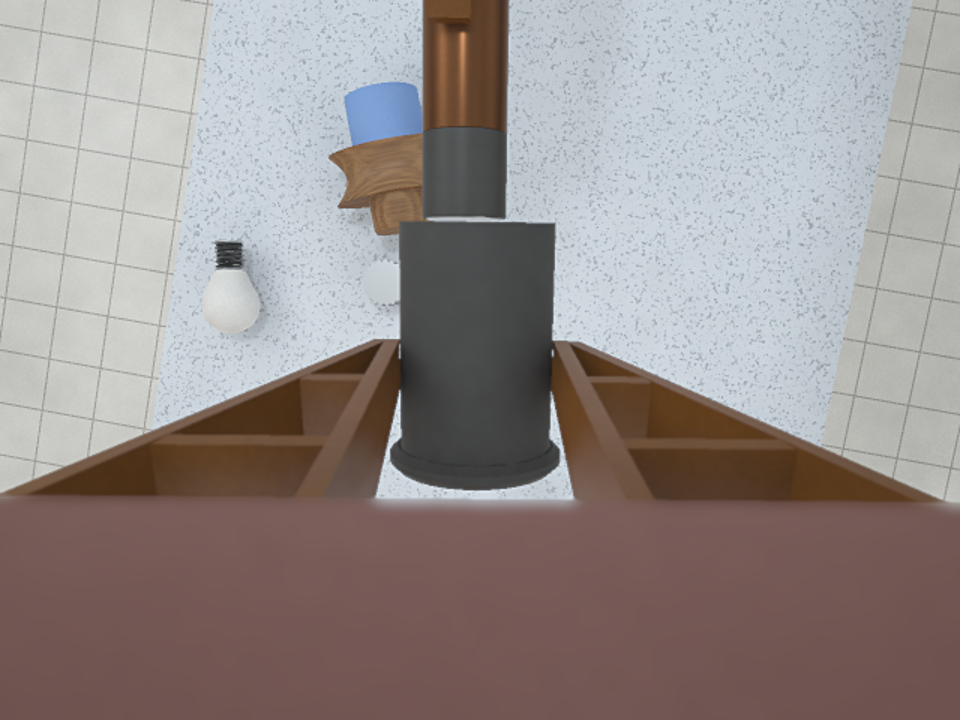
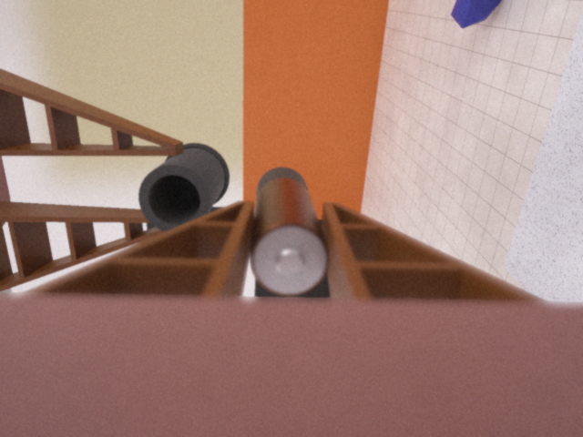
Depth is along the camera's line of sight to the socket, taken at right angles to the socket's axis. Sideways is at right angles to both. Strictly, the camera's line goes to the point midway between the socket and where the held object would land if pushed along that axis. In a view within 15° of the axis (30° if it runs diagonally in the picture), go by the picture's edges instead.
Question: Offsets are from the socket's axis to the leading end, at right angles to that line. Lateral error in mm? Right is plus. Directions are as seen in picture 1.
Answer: -2.0 mm
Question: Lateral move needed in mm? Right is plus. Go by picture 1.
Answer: 2.0 mm
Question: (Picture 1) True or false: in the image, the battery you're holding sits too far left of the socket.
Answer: True
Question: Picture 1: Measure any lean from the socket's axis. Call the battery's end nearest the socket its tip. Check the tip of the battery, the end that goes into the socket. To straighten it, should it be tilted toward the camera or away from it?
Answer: Away from it
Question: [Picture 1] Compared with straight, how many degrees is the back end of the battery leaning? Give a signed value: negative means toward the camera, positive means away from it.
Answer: +3°
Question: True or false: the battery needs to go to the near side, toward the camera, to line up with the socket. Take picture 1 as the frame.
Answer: True
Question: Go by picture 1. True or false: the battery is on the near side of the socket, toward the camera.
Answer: False
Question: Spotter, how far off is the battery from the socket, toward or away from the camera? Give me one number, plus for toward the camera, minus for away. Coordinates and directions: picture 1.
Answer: -30.7 mm
